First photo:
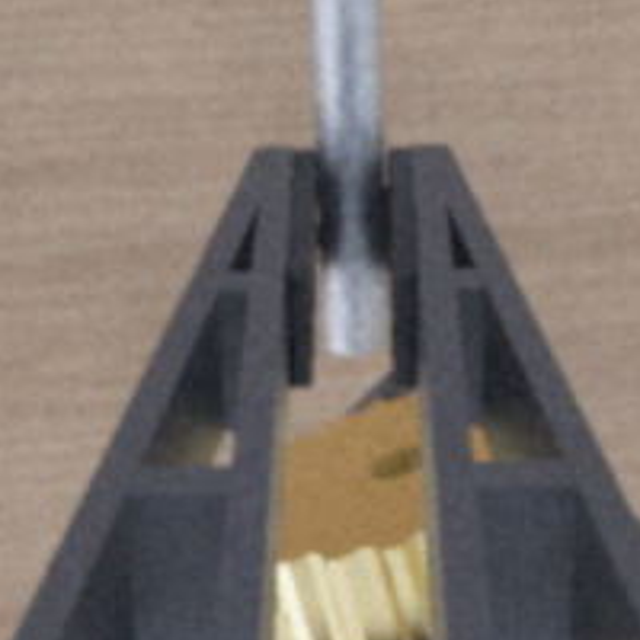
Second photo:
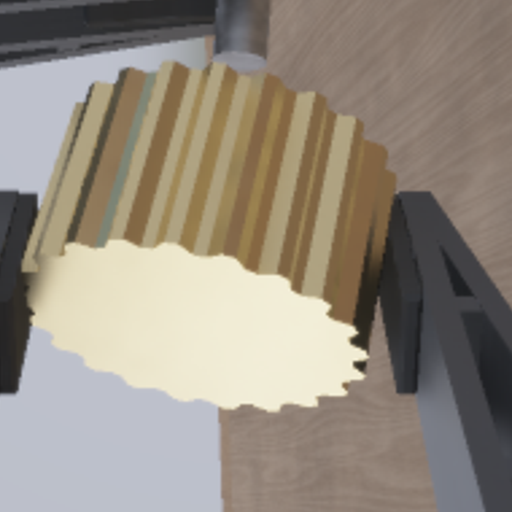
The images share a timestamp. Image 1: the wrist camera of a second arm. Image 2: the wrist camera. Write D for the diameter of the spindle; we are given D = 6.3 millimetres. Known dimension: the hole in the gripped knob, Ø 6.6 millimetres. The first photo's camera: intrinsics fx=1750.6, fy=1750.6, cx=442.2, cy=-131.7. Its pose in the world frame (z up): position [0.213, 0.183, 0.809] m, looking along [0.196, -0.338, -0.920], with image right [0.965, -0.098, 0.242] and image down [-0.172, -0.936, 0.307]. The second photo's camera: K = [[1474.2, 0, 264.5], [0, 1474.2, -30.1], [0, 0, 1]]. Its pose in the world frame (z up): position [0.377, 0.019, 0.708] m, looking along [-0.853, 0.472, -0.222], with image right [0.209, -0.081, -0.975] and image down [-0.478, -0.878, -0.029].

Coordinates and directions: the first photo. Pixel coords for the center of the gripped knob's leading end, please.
[400, 462]
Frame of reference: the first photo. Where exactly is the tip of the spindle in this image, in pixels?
[357, 338]
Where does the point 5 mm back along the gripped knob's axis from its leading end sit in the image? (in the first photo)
[415, 512]
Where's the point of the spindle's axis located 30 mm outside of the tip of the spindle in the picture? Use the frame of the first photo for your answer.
[367, 631]
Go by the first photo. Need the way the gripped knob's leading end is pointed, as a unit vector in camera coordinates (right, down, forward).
[-0.28, -0.96, -0.06]
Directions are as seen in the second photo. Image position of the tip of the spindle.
[239, 61]
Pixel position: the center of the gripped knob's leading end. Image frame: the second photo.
[232, 160]
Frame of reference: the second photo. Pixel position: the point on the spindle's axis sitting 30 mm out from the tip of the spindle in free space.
[219, 329]
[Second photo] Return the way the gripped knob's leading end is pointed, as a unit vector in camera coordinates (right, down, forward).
[0.20, -0.76, 0.61]
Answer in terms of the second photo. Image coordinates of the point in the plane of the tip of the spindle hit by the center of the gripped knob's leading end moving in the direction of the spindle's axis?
[240, 50]
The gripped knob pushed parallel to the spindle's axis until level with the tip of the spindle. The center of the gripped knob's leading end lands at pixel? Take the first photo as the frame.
[396, 336]
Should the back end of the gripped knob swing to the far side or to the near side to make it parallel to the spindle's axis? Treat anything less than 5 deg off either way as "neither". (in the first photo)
far side
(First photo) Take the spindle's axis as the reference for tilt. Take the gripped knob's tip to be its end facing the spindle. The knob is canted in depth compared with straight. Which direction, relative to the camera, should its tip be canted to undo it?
Toward the camera
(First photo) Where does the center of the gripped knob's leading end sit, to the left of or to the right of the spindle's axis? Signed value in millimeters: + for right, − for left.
3.6
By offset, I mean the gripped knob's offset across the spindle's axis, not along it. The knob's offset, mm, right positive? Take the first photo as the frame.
3.6 mm
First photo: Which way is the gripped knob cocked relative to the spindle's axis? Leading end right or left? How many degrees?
left, 15 deg
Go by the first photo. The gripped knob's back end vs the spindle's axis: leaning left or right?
right
